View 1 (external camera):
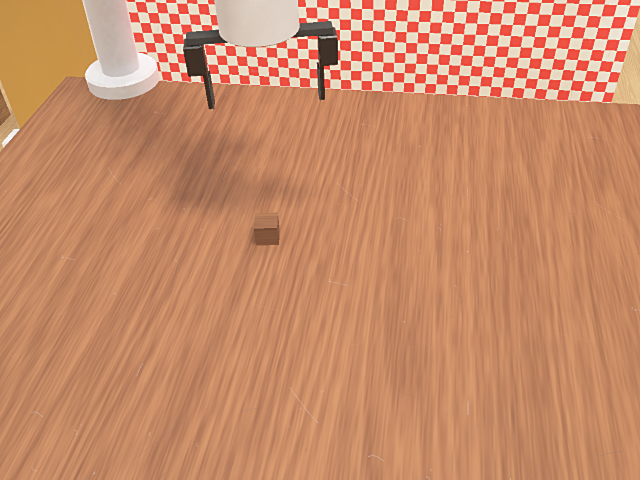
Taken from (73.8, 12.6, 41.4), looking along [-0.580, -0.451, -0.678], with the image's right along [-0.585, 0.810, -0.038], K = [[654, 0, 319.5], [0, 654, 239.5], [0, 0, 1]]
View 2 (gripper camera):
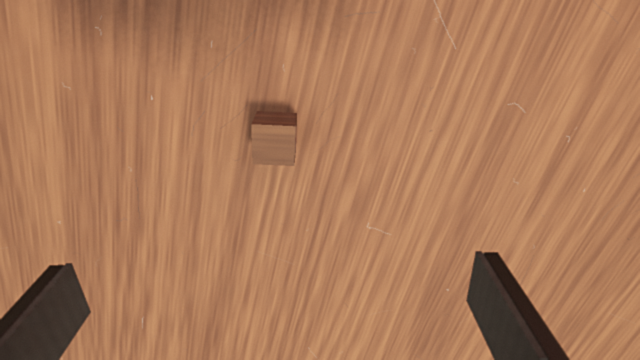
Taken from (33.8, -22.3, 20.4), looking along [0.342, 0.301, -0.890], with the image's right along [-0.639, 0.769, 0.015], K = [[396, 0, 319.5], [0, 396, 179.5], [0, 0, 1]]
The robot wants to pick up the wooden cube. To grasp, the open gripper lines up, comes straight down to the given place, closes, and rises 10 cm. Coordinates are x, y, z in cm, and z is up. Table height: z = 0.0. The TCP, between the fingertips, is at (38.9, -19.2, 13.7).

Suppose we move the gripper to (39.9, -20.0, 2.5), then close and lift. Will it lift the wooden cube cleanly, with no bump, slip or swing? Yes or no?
No
